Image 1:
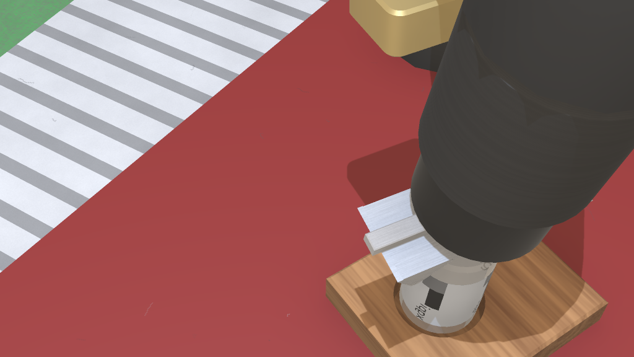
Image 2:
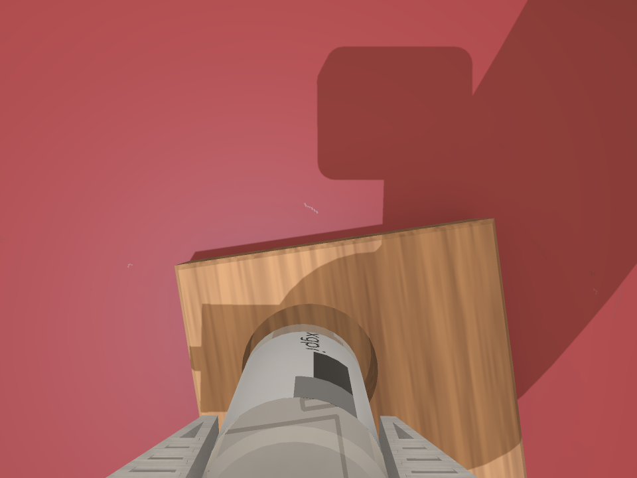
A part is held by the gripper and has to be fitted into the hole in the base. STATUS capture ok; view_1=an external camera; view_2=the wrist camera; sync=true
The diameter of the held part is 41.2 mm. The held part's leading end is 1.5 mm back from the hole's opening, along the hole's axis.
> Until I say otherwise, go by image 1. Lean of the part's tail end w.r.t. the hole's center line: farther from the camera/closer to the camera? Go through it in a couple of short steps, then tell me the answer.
Leading end at (437, 299)
30 mm back along its center line: (447, 270)
If it were straight, that would be at (444, 267)
The difference has a component of 2.4 px closer to the camera
At about 1.63 px/mm, that's 2.4 / 1.63 = 1.5 mm
Its tail end leans asin(1.5 / 30) = 3° that way, so its leading end points farther from the camera
So: closer
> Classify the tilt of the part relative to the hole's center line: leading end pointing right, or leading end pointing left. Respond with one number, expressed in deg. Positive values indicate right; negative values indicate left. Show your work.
Leading end at (437, 299)
30 mm back along its center line: (447, 270)
If it were straight, that would be at (444, 267)
The difference has a component of 3.4 px right
At about 2.03 px/mm, that's 3.4 / 2.03 = 1.7 mm
Its tail end leans asin(1.7 / 30) = 3° that way, so its leading end points left
So: -3
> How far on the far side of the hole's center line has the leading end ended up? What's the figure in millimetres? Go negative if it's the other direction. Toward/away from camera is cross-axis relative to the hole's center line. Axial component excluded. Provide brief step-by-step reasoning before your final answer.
Image 1: leading end at (437, 299), hole at (439, 296)
Image 2: leading end at (302, 378), hole at (309, 371)
Let g be the gap along the axis, d the offset away from image 1's camera, and s the offset to the right in image 1
s ≈ -0.5 mm
In image 1 it looks -1.7 mm out along the axis: 0.55 g + 0.83 d = -1.7
In image 2 it looks 2.5 mm out along the axis: 0.35 g - 0.72 d + 0.59 s = 2.5
Solving: g = 1.6 mm, d = -3.1 mm
So: -3.1
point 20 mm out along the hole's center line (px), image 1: (443, 275)
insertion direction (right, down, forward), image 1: [0.00, 0.65, 0.76]
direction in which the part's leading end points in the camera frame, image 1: [-0.05, 0.60, 0.80]
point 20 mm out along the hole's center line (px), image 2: (308, 395)
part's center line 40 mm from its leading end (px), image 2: (298, 449)
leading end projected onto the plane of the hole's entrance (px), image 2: (302, 376)
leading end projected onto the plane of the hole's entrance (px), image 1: (437, 301)
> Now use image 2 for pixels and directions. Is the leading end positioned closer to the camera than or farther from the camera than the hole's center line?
farther
